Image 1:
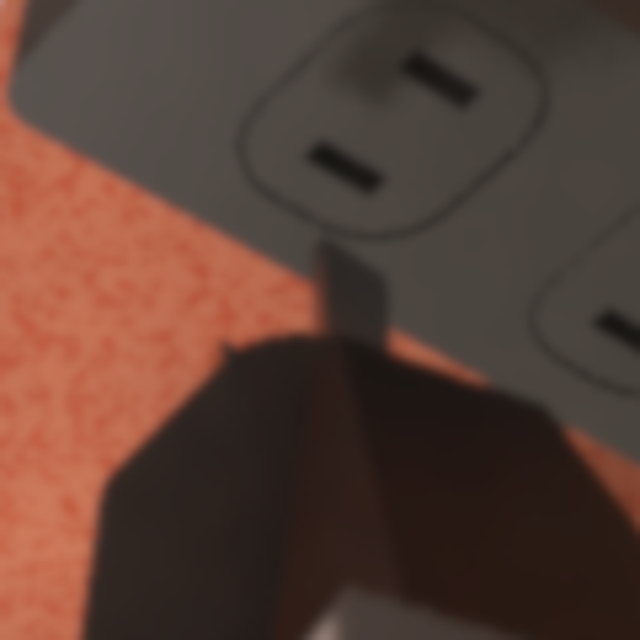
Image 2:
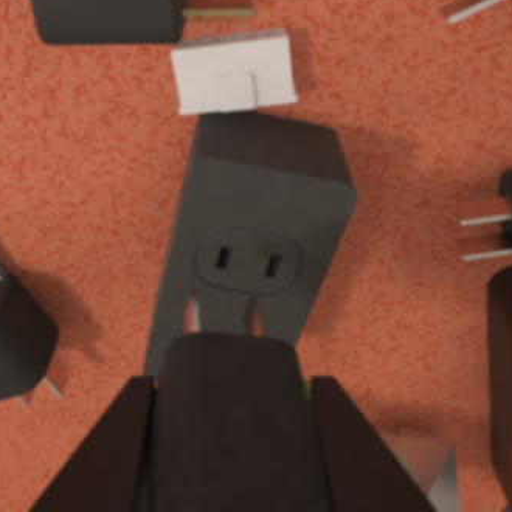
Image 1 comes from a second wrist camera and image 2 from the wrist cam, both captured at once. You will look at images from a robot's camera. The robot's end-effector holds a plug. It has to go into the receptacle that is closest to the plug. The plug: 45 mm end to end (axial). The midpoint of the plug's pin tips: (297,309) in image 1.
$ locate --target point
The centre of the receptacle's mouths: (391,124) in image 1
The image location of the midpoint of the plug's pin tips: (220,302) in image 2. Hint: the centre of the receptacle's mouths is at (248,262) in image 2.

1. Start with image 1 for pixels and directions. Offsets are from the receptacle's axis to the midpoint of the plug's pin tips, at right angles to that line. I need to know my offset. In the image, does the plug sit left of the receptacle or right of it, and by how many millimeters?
Left of it, 8.3 mm

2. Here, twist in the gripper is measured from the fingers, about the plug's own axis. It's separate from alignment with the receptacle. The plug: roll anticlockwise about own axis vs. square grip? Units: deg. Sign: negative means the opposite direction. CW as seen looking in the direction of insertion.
-13

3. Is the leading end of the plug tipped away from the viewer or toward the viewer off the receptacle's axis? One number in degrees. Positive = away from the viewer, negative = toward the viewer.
6

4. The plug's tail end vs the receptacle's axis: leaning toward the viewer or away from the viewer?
toward

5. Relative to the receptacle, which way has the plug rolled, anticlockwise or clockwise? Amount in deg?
1 degree clockwise

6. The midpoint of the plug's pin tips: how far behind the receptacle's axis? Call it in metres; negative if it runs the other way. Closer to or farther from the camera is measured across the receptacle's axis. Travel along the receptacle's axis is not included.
0.0029

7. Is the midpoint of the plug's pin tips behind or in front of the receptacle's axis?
behind

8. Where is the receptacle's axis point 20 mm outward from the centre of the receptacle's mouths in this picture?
(405,320)

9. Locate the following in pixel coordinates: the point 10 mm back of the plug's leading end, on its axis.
(297,413)

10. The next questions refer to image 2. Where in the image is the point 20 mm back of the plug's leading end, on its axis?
(227,397)

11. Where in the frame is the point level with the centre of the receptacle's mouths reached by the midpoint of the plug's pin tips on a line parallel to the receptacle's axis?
(222,244)

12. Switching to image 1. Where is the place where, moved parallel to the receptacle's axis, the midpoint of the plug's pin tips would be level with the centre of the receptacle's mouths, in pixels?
(297,153)
